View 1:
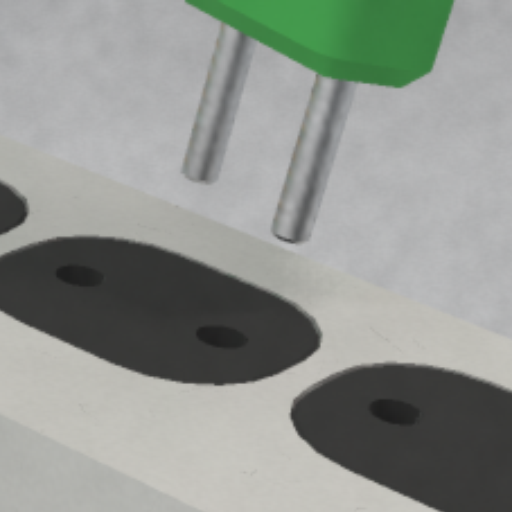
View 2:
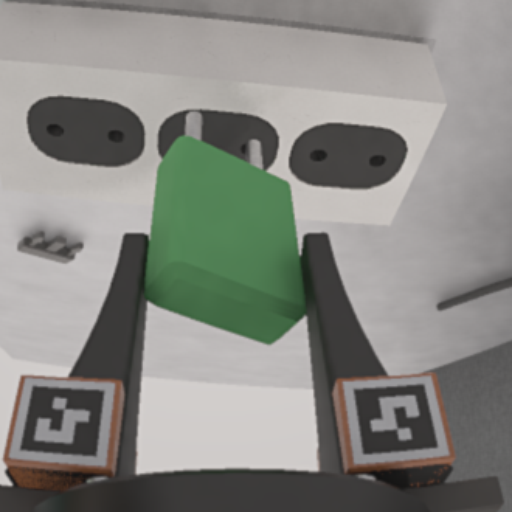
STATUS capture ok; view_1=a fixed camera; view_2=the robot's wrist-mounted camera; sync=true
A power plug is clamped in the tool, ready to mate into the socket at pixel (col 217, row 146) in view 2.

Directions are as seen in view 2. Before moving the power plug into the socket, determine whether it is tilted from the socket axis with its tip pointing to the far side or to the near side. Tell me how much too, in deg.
Far side, 9 deg

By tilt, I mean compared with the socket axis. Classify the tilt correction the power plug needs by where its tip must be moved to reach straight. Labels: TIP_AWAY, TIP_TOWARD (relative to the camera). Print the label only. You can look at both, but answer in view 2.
TIP_TOWARD

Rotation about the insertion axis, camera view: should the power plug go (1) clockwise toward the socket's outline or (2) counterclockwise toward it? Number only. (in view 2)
2

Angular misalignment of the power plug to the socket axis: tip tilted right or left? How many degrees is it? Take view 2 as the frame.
Left, 2 deg

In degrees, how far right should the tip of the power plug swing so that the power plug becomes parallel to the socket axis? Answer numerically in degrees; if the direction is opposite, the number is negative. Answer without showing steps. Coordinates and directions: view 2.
2

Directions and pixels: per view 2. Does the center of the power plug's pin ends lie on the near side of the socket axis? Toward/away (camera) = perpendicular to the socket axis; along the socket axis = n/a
Yes

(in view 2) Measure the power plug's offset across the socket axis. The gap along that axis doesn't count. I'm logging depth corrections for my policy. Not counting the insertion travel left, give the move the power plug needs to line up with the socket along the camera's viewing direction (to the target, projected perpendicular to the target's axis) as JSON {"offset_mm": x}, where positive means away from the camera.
{"offset_mm": 15}

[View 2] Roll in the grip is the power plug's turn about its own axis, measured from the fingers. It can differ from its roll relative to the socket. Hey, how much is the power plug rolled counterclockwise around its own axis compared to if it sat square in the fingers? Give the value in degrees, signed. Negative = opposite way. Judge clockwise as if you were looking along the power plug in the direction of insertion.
-30
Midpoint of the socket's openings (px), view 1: (149, 305)
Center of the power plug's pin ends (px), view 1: (242, 208)
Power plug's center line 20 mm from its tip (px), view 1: (294, 26)
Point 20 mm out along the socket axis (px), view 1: (178, 125)
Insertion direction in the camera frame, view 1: [-0.12, 0.82, 0.56]
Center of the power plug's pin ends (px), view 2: (224, 131)
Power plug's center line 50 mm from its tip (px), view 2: (226, 266)
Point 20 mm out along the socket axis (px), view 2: (215, 197)
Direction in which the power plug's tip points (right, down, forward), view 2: [0.00, -0.58, 0.81]
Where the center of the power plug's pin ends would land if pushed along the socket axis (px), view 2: (225, 111)
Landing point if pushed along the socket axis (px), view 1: (229, 274)

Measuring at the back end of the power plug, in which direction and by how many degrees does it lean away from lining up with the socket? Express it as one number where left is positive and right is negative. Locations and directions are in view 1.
-6°

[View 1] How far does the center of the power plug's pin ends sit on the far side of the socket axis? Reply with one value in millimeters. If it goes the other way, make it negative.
12

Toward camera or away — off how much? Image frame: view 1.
12 mm away from the camera.
